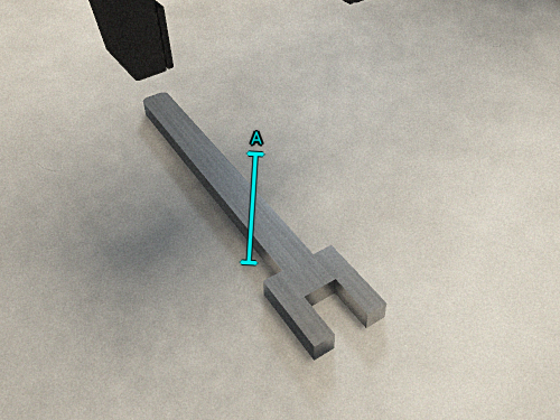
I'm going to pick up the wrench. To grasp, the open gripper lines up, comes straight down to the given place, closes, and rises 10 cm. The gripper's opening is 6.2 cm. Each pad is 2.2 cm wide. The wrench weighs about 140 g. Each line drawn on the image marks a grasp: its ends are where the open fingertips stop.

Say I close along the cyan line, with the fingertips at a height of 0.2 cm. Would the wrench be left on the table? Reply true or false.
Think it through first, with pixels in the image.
Open fingertips: [248, 262] and [255, 153]
Way in: a finger hits the wrench at [270, 257].
Answer: true
